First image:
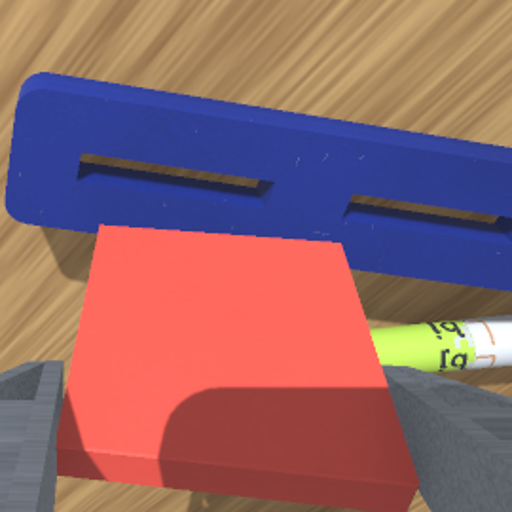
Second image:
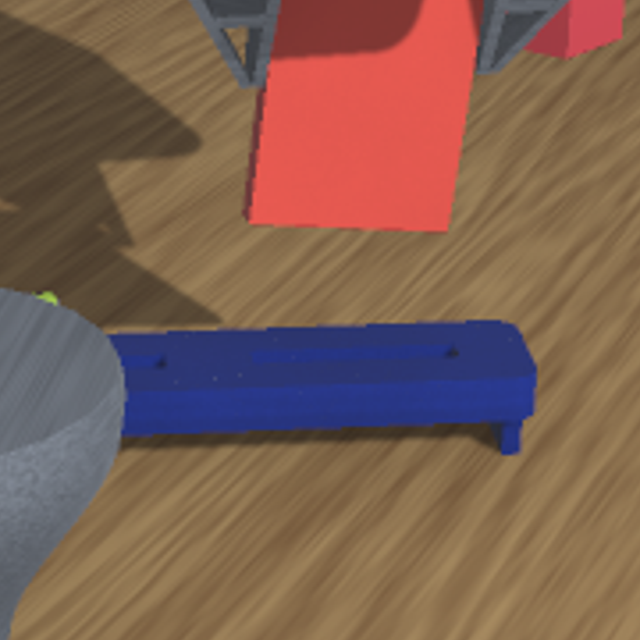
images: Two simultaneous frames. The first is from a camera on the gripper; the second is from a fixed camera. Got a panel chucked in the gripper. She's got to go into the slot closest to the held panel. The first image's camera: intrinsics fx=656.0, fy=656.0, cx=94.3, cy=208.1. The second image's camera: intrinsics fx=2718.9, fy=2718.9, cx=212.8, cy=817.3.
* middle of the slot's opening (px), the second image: (354, 353)

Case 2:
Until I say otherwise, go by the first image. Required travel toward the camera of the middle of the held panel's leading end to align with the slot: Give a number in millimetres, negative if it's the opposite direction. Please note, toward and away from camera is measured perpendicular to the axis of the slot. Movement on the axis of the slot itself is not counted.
-1.9

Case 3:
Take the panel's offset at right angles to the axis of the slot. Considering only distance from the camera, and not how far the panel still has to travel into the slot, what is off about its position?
It is too close to the camera
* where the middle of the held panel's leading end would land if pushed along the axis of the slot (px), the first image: (193, 166)
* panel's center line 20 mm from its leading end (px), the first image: (222, 354)
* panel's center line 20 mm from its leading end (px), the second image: (363, 93)
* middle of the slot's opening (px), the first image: (175, 181)
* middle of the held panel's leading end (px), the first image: (216, 246)

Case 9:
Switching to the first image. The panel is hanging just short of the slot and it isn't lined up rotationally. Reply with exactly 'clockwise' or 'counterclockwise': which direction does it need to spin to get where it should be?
clockwise

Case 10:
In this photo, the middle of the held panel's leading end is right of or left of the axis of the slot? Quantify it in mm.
3.4 mm right

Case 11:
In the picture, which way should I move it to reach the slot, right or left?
left
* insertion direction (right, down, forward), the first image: [-0.01, -0.54, 0.84]
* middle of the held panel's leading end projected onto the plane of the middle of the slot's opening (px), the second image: (342, 361)
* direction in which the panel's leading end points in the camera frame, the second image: [-0.11, 0.87, 0.48]
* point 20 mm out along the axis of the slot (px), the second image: (356, 230)
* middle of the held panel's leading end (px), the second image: (345, 224)
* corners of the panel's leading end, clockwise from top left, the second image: (241, 216), (438, 224), (447, 233), (249, 225)

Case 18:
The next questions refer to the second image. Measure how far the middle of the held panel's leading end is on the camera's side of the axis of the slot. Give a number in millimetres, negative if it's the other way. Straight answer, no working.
+3.5

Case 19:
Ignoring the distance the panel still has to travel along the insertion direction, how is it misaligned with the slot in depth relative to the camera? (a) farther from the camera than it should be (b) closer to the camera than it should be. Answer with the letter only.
b
